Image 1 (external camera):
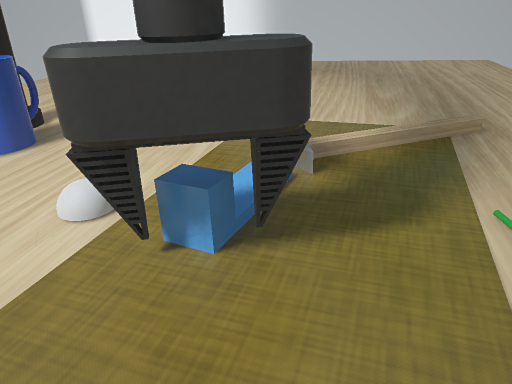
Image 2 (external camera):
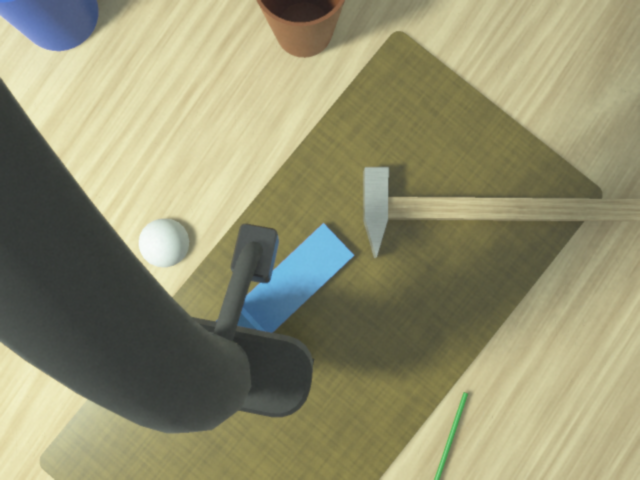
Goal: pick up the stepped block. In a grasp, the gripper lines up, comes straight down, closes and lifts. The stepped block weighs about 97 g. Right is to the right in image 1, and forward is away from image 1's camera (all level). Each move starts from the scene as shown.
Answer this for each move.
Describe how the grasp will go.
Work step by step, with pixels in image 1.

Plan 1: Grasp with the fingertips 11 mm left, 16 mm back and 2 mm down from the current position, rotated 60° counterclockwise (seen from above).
Open fingertips: [149, 283] and [208, 221]
Their height above the table: 11 mm
Way in: a finger hits the stepped block at [206, 176].
Answer: A finger hits the stepped block on the way in.

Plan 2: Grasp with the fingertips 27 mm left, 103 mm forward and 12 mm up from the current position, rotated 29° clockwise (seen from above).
Open fingertips: [152, 156] and [222, 163]
Their height above the table: 26 mm
Way in: clear.
Between the pads: nothing. They close 55 mm to the side of it.
Answer: The fingers miss it, and close on air.
